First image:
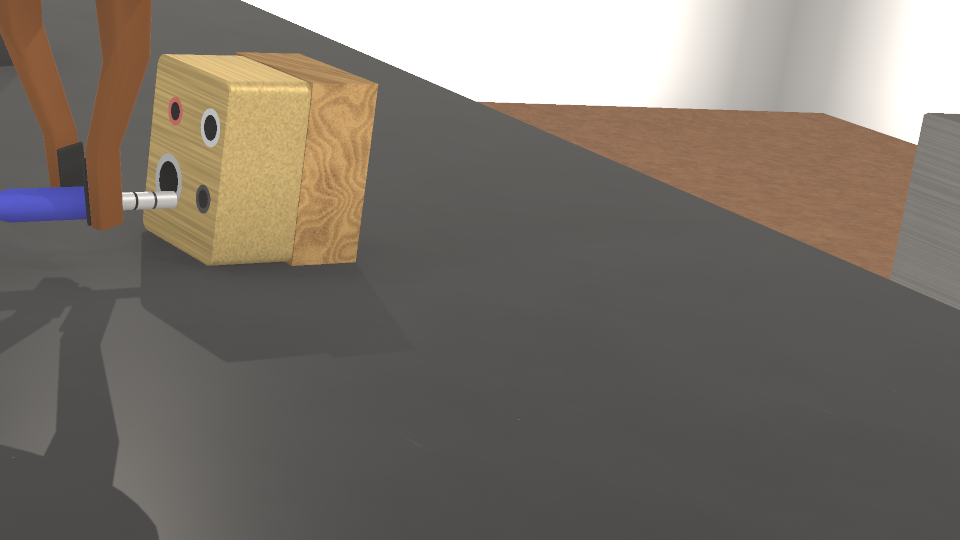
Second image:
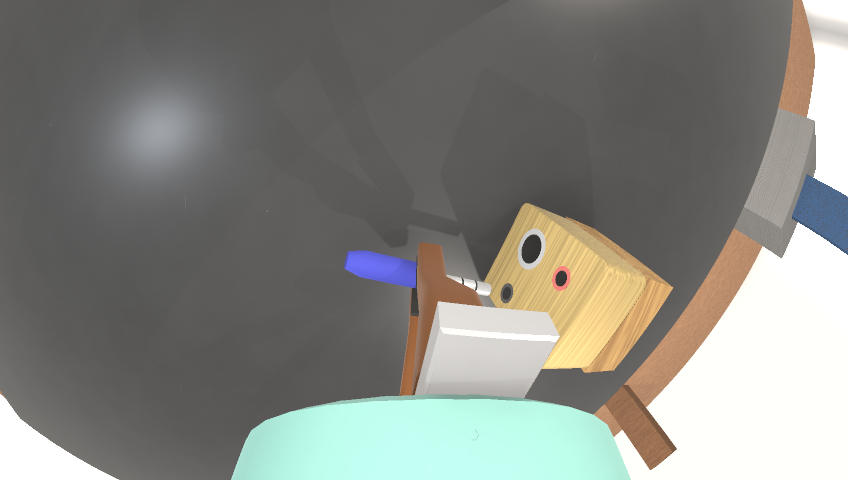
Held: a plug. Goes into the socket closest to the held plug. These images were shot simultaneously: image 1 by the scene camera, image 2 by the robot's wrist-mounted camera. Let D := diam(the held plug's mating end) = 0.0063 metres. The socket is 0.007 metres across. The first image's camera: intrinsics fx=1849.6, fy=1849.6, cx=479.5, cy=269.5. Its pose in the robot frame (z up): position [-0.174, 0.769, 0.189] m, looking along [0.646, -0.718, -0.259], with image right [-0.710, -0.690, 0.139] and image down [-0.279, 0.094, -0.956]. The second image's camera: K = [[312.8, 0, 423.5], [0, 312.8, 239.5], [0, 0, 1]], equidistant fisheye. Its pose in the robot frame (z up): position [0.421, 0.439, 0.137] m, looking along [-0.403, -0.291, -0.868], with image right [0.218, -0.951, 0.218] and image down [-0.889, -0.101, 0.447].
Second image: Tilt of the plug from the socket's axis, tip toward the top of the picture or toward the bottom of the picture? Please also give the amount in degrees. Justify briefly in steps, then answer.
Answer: Tip at (489, 289)
50 mm back along its center line: (393, 270)
If it were straight, that would be at (393, 270)
The difference has a component of 0.0 px toward the top of the picture
At about 2.31 px/mm, that's 0.0 / 2.31 = 0.0 mm
Its back end leans asin(0.0 / 50) = 0° that way
So: 0 degrees
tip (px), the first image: (175, 199)
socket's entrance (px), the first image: (203, 199)
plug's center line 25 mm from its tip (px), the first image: (112, 201)
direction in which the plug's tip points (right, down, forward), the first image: [0.79, -0.06, 0.61]
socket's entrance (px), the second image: (506, 293)
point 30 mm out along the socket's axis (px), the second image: (456, 283)
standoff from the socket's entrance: 11.4 mm
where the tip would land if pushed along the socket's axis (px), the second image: (506, 293)
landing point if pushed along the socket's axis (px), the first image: (203, 198)
